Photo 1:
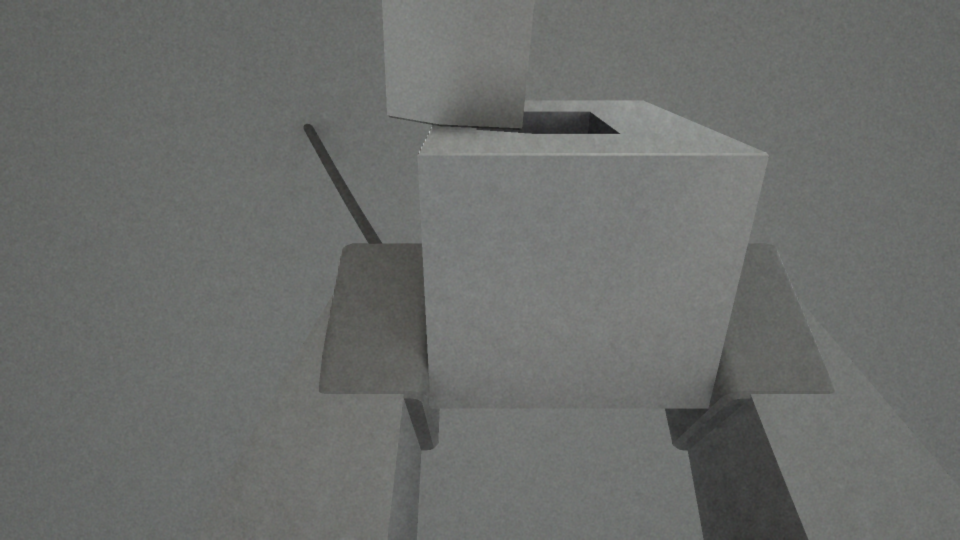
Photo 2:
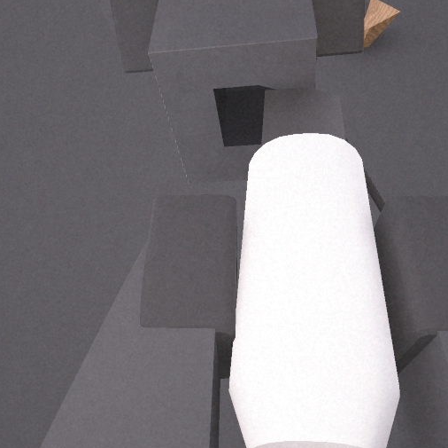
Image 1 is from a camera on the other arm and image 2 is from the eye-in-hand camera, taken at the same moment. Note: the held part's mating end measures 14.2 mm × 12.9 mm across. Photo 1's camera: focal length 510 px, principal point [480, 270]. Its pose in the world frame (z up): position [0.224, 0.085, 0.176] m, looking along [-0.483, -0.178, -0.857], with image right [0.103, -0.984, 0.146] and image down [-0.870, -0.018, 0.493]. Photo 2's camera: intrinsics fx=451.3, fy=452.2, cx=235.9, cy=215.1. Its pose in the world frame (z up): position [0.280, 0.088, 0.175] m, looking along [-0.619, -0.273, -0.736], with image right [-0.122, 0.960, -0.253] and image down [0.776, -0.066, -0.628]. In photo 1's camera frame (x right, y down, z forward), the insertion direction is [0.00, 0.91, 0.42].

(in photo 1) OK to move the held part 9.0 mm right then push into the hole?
No. Tilt the held part's rear end 3° left and 7° away from the camera, pivoting on its tip. Then make that move, and push it straight in.
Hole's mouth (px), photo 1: [540, 121]
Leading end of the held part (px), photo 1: [455, 107]
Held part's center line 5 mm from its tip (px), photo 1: [456, 57]
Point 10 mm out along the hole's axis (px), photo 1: [545, 15]
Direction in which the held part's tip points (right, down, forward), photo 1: [-0.05, 0.84, 0.54]
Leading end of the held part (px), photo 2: [302, 120]
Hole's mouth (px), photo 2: [254, 117]
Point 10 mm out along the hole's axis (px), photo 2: [254, 156]
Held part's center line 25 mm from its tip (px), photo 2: [306, 221]
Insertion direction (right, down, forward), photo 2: [0.01, -0.82, 0.58]
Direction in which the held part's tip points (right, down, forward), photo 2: [0.08, -0.74, 0.67]
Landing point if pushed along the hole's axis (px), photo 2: [302, 115]
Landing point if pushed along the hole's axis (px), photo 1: [455, 120]
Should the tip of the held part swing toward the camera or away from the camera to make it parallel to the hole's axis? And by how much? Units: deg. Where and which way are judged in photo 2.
7° toward
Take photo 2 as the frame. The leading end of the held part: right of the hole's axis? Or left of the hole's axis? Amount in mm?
9.0 mm right
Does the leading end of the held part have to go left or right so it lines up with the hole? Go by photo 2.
Left
